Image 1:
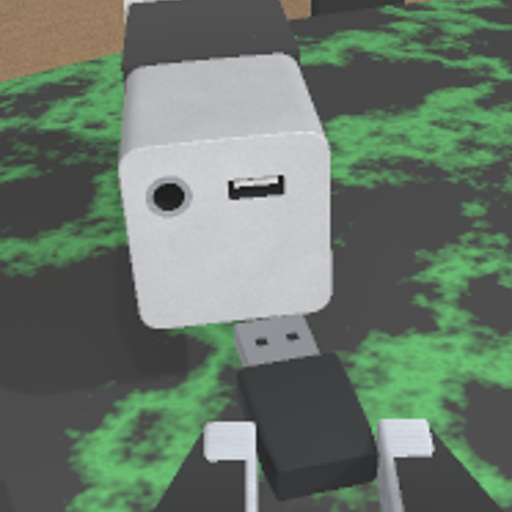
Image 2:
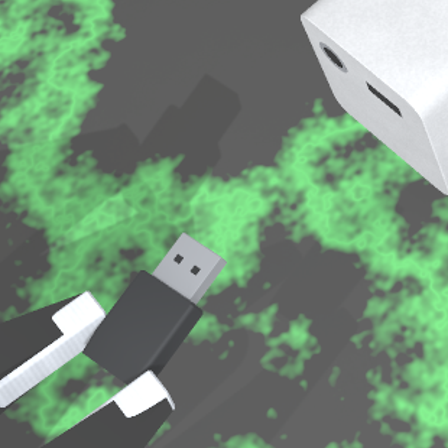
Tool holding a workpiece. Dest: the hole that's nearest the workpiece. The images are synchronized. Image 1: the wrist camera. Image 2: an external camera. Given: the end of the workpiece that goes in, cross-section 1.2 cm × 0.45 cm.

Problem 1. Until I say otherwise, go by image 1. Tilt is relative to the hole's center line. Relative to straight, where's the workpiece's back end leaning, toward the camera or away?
It's leaning away from the camera.
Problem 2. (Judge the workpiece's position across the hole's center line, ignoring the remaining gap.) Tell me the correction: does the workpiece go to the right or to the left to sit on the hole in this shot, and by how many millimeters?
To the right, 3.0 millimeters
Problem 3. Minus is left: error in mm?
-3.0 mm
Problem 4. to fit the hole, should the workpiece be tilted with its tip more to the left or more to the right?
right
